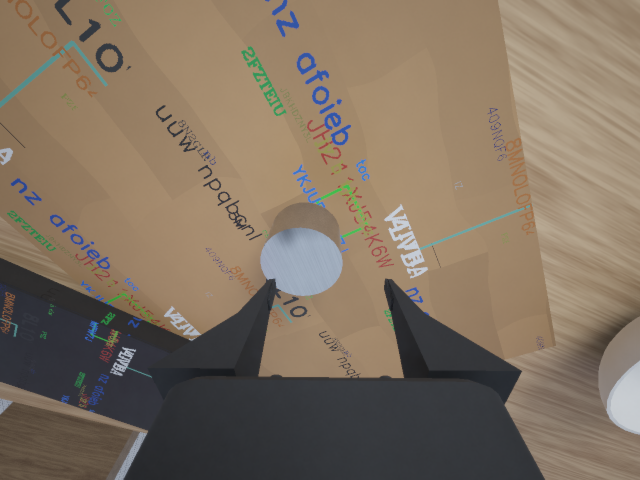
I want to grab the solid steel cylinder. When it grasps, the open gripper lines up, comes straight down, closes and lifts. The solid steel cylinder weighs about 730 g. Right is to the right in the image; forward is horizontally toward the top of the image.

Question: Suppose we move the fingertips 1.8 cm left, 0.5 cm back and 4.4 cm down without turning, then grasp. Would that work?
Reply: Yes.

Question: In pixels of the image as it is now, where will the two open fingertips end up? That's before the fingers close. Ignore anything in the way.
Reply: (261, 249) and (347, 249)

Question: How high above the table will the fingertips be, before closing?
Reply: 2.1 cm

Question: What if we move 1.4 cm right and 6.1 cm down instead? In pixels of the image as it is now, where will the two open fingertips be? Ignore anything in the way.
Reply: (307, 233) and (388, 233)

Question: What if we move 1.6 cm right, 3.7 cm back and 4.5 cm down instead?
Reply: (309, 285) and (389, 285)

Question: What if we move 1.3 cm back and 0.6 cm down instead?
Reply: (279, 293) and (380, 293)

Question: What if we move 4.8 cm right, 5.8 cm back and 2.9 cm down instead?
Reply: (349, 320) and (431, 320)

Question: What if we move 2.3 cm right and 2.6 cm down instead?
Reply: (316, 259) and (412, 258)

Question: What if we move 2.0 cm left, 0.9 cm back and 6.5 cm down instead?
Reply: (264, 241) and (342, 240)

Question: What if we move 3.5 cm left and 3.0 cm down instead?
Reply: (231, 254) and (323, 254)

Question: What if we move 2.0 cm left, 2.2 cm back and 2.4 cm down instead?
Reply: (255, 285) and (345, 285)
